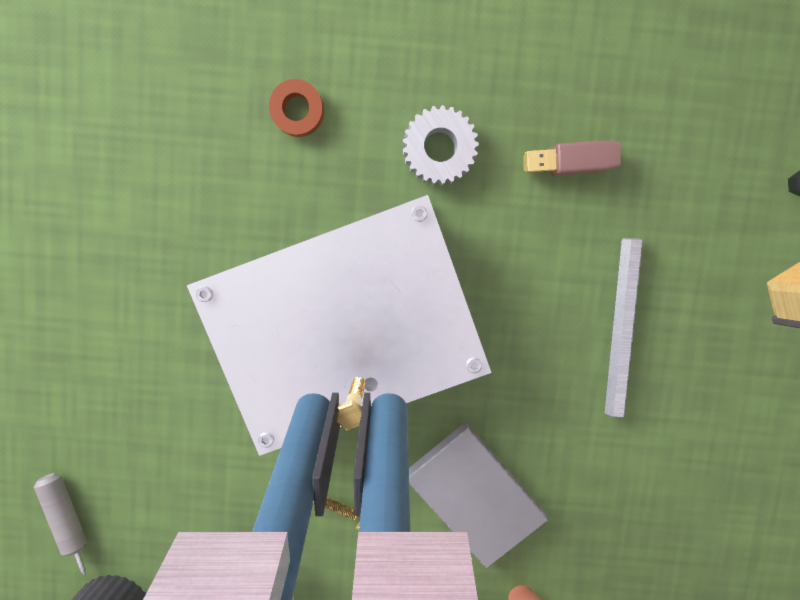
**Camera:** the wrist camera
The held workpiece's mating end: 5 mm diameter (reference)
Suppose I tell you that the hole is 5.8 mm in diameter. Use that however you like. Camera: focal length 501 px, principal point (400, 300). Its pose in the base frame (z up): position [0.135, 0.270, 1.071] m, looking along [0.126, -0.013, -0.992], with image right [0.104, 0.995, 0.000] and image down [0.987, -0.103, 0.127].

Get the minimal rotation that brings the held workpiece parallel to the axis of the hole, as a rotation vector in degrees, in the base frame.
[0, 0, 0]
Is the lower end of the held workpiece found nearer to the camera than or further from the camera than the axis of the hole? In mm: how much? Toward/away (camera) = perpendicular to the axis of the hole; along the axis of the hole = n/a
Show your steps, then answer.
Leading end at (358, 382), hole at (370, 384)
Gap along the axis ≈ 11.2 mm
Pushed straight in, it lands at (361, 374)
Its miss has a component of 7.4 px nearer to the camera
Scale that way ≈ 2.45 px/mm
Offset = 7.4 / 2.45 = 3.0 mm
So: Nearer, 3.0 mm
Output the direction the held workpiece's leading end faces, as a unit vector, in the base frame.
[0.00, 0.00, -1.00]
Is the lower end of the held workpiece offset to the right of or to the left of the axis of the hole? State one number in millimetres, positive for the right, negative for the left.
-4.6
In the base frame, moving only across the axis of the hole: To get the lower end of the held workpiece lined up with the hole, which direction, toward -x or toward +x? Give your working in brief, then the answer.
Move to the right ≈ 4.6 mm, along [0.33, 0.94, 0.00]
Move further from the camera ≈ 3.0 mm, along [0.94, -0.33, 0.00]
x: 4.6 × 0.33 + 3.0 × 0.94 = 4.3 mm
So: +x
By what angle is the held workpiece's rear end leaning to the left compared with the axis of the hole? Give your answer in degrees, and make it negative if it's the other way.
0
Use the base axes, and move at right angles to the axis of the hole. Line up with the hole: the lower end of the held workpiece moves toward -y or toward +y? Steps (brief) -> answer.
Move to the right ≈ 4.6 mm, along [0.33, 0.94, 0.00]
Move further from the camera ≈ 3.0 mm, along [0.94, -0.33, 0.00]
y: 4.6 × 0.94 + 3.0 × -0.33 = 3.3 mm
So: +y
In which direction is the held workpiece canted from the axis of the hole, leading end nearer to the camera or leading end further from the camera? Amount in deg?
0°
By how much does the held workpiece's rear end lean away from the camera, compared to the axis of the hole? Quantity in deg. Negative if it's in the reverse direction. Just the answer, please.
0
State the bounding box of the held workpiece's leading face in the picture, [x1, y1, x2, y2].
[352, 376, 365, 389]
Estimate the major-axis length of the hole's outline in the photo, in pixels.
15 px
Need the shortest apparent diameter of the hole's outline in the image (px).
14 px
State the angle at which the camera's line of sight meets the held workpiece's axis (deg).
17°
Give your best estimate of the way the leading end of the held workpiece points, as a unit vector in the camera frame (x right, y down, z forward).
[0.00, -0.13, 0.99]
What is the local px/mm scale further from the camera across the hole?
2.4
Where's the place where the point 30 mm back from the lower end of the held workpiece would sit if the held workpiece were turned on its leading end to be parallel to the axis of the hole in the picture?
(351, 410)
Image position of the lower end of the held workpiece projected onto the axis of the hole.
(369, 393)
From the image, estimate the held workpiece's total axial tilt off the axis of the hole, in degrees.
0°
